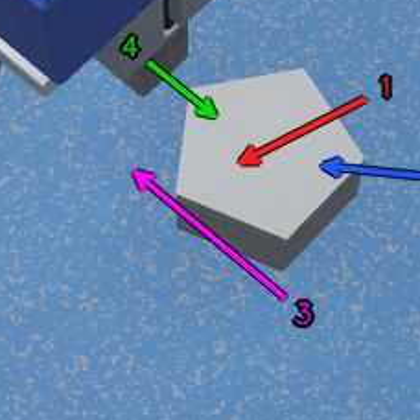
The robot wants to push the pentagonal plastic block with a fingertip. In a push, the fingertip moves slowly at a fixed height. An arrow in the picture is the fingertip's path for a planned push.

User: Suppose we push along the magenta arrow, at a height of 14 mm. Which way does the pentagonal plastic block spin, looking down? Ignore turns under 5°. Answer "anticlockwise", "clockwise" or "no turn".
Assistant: clockwise
